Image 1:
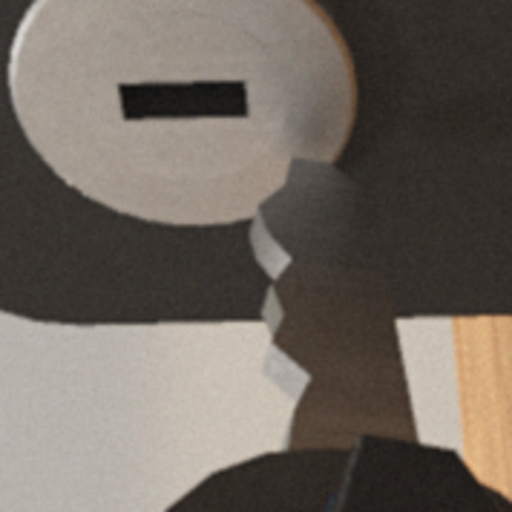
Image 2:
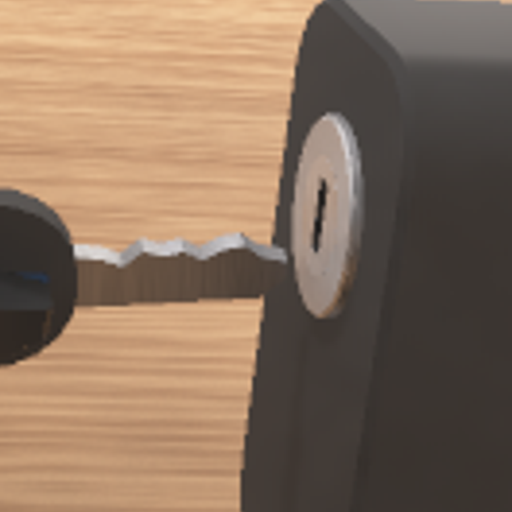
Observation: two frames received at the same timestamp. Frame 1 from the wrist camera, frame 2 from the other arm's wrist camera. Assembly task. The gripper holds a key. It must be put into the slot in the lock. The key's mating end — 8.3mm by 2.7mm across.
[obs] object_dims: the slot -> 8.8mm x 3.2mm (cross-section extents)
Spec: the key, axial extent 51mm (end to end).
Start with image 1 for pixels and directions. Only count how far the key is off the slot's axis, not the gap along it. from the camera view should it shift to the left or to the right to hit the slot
to the left

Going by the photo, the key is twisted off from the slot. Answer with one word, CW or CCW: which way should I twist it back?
CCW

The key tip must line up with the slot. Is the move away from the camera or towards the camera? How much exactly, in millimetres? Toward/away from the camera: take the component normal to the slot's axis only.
Towards, 4.1 mm

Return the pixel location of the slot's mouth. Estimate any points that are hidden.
[183, 100]

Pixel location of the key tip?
[304, 173]

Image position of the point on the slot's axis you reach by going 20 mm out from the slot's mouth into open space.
[151, 308]

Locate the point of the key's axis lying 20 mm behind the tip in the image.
[336, 396]

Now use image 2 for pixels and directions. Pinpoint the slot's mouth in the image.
[319, 216]

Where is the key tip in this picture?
[284, 263]

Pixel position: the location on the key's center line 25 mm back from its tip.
[78, 274]

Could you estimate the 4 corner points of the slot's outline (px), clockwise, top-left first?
[321, 176], [328, 185], [318, 256], [311, 246]

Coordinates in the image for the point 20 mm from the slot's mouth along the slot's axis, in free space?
[151, 209]

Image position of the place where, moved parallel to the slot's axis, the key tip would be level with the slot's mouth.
[299, 263]

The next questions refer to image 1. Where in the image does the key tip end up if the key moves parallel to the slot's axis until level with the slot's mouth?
[305, 157]

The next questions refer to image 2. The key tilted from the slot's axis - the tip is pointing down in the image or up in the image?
Up

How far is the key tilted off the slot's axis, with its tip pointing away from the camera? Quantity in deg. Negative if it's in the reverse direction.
-4

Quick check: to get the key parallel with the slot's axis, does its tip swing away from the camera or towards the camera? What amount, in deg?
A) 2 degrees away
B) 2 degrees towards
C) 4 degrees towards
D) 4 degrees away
D
